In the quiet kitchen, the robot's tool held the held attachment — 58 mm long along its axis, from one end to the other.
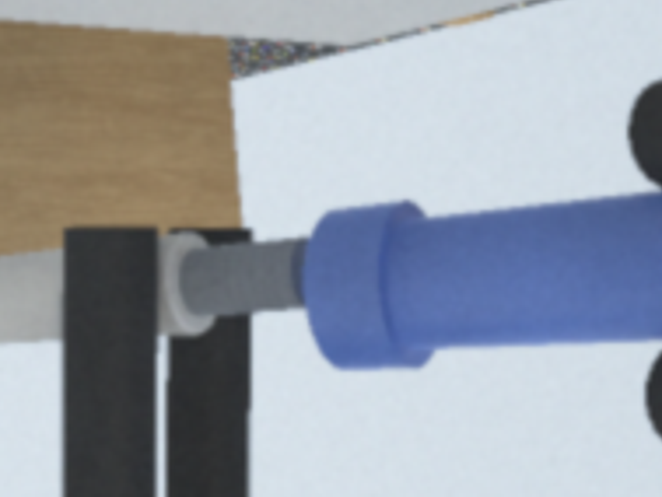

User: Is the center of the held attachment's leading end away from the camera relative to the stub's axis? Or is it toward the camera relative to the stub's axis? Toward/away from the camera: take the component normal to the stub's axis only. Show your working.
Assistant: Leading end at [339, 290], stub at [307, 272]
Gap along the axis ≈ 5.6 mm
Pushed straight on, it lands at [298, 293]
Its miss has a component of 11.3 px toward the camera
Scale that way ≈ 3.61 px/mm
Offset = 11.3 / 3.61 = 3.1 mm
=> Toward
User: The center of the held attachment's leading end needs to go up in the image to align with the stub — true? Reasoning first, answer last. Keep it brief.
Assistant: Leading end at [339, 290], stub at [307, 272]
Gap along the axis ≈ 5.6 mm
Pushed straight on, it lands at [298, 293]
Its miss has a component of 19.9 px down in the image
Scale that way ≈ 7.84 px/mm
Offset = 19.9 / 7.84 = 2.5 mm
=> Yes
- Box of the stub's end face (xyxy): [290, 236, 324, 308]
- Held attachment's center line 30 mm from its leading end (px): [609, 270]
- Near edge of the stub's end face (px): [290, 273]
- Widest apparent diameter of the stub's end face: 72 px
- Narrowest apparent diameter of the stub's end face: 33 px
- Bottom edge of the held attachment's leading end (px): [345, 370]
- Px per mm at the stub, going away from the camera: 3.6
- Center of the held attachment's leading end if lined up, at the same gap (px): [348, 268]
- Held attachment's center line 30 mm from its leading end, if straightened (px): [609, 269]
